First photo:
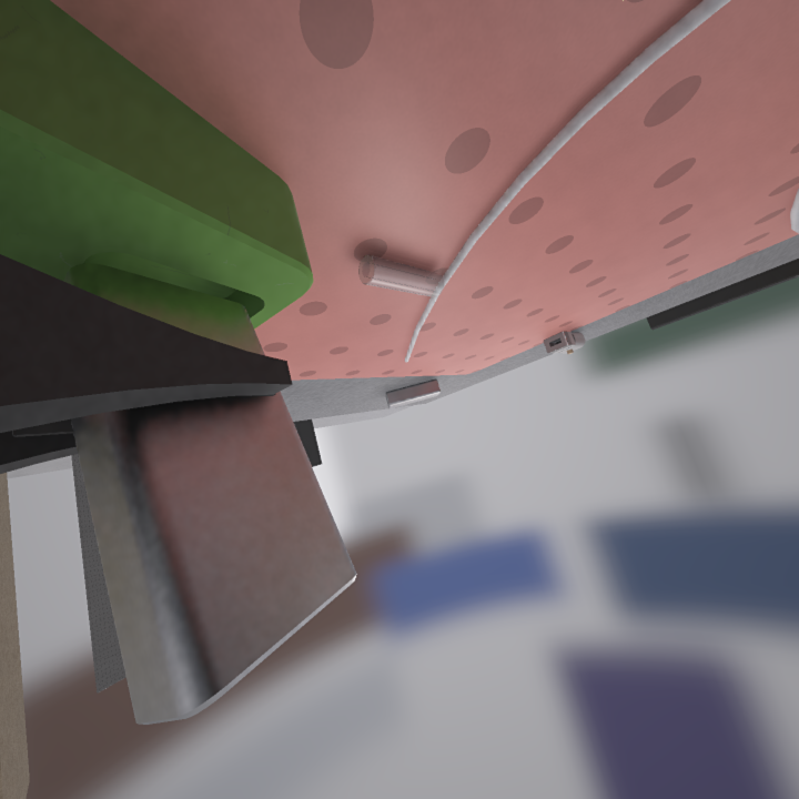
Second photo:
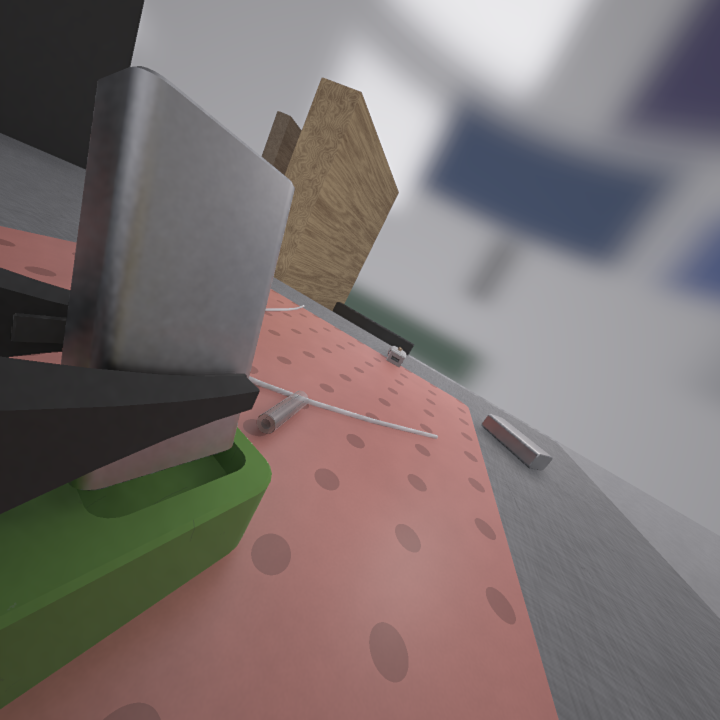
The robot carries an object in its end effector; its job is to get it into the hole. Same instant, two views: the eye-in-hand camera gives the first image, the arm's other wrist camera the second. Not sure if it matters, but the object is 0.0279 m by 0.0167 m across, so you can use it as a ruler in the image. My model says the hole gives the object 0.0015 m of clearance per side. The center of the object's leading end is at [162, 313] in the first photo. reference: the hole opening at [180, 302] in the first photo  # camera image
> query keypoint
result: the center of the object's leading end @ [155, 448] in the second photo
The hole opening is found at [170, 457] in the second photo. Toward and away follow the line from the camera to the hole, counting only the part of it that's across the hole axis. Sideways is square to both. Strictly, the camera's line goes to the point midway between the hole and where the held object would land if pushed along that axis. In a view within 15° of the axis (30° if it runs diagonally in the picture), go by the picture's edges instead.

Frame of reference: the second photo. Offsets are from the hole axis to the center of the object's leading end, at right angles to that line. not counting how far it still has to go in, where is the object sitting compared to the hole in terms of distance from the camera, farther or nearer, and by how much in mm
nearer, 1.8 mm
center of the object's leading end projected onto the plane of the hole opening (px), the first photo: [159, 295]
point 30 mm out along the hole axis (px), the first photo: [205, 442]
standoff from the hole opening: 3.8 mm
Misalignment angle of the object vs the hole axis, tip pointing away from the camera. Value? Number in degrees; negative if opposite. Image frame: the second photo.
-11
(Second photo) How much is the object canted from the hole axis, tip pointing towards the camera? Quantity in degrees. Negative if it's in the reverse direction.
11
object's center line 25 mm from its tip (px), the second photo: [177, 333]
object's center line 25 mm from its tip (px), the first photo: [200, 426]
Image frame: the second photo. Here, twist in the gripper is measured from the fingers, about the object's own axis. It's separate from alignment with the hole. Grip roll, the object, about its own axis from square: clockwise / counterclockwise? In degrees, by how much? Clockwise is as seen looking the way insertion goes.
0°
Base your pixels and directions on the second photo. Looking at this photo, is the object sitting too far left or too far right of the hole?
It's sitting too far left.
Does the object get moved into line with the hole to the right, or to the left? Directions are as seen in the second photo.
right
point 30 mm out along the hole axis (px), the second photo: [213, 341]
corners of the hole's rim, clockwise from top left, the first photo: [96, 243], [273, 301], [226, 335], [57, 303]
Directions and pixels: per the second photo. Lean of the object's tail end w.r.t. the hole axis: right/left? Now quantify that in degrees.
7° left
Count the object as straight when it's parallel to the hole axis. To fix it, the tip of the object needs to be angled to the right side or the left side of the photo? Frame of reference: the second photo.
It needs to be angled to the left side.
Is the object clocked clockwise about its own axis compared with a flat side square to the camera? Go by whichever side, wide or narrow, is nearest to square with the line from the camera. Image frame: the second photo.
no
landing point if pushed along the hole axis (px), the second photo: [150, 461]
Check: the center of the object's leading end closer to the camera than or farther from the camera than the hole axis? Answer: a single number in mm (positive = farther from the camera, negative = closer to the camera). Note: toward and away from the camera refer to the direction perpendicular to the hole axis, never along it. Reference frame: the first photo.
-2.1
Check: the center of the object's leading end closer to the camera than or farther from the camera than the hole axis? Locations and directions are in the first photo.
closer
